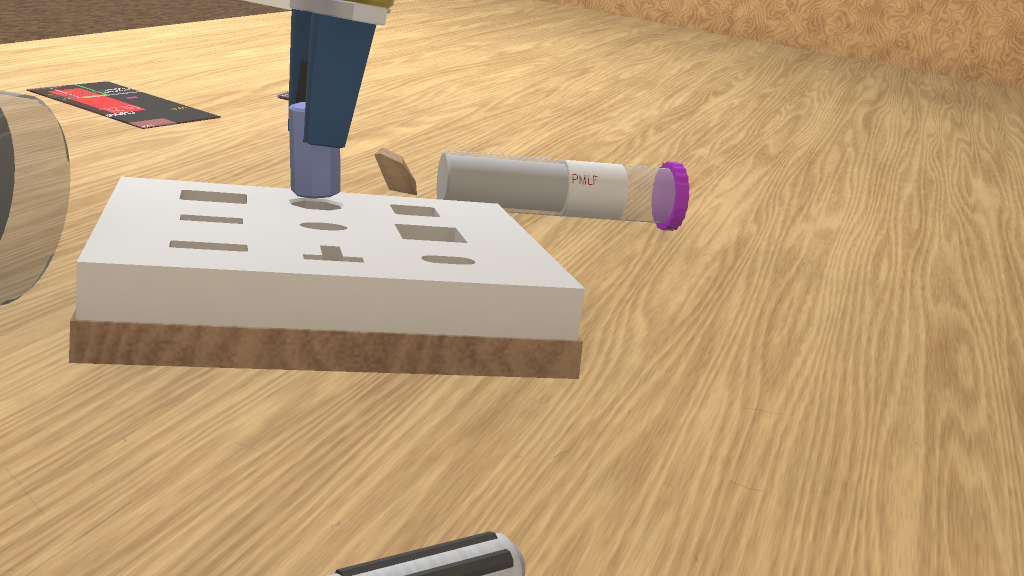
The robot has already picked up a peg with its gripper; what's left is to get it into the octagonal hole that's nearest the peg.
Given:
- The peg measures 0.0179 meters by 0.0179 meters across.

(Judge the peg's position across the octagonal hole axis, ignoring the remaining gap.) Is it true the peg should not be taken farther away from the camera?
Yes
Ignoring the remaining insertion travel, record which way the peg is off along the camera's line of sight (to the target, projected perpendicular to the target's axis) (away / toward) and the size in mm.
Away, 8 mm
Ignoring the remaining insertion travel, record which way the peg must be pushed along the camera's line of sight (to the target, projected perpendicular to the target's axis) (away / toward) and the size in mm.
Toward, 8 mm
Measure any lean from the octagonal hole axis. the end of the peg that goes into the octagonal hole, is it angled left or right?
right
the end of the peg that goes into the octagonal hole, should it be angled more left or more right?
left
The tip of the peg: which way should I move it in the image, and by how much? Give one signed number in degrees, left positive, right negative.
5°
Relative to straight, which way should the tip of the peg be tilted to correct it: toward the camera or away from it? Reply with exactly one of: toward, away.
toward
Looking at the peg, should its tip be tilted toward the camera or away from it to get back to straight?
toward
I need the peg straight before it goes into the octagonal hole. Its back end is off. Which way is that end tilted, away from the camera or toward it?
Toward the camera.
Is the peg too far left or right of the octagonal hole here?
left
